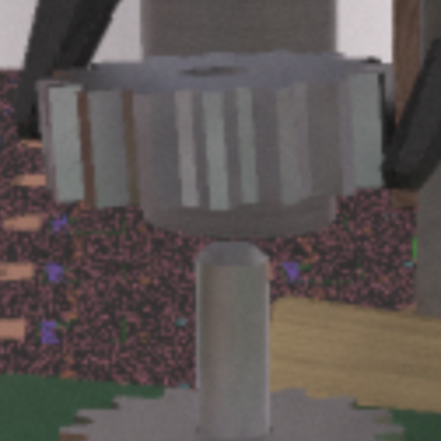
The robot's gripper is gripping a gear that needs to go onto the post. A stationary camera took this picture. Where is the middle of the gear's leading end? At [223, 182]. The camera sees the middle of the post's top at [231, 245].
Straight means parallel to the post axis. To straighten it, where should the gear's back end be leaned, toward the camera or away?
It should be leaned toward the camera.
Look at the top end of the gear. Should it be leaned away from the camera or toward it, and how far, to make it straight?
Toward the camera, 3 degrees
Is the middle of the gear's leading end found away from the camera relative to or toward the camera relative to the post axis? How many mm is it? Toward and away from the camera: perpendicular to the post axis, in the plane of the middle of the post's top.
Unclear from this view: somewhere between 6 mm toward and 5 mm away. A closer look or another angle would help.
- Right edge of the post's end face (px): [255, 245]
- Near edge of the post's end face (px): [231, 250]
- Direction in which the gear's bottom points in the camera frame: [0.03, 0.96, 0.26]
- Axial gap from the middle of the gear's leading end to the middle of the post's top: 10 mm
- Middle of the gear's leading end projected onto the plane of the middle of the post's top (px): [224, 243]
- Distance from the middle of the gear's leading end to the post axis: 2 mm
